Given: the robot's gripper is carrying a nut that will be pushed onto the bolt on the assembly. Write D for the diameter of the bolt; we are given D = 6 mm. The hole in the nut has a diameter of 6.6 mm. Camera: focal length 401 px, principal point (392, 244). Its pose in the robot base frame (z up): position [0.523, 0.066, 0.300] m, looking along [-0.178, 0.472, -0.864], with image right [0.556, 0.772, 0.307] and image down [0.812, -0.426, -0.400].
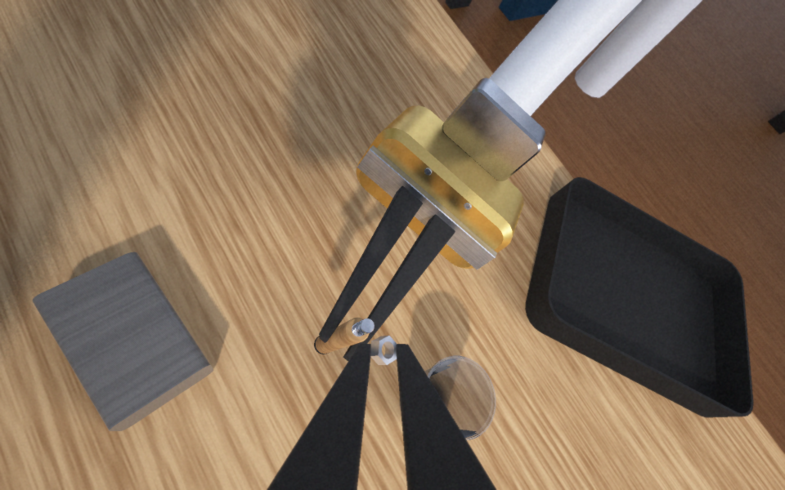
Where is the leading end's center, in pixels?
(379, 350)

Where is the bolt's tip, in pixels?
(367, 325)

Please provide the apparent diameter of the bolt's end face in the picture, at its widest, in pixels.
15 px

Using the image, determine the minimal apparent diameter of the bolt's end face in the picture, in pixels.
14 px

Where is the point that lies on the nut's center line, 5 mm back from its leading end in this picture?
(387, 350)

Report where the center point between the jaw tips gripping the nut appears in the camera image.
(383, 347)

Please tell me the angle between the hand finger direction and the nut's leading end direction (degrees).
46°

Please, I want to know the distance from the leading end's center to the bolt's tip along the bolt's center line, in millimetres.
2 mm

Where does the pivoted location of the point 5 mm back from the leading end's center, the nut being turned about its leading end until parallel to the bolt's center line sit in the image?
(383, 349)

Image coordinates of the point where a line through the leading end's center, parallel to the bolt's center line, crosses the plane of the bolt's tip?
(377, 350)

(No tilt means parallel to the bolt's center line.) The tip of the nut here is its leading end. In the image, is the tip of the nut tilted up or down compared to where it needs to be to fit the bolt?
up

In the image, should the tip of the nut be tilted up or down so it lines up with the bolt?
down

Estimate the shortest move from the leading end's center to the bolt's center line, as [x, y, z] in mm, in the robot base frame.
[-10.3, 1.8, 1.1]

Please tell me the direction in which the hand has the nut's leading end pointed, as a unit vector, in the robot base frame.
[-0.34, -0.30, -0.89]

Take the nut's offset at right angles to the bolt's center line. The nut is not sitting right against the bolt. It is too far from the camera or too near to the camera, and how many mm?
Too far from the camera, by 1 mm.

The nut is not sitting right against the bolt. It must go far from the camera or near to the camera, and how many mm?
Near to the camera, by 1 mm.

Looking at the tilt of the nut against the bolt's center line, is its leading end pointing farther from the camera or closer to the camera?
closer

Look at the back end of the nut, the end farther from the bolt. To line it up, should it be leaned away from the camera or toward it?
Toward it

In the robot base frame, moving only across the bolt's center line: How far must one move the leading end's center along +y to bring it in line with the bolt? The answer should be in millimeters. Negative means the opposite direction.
2
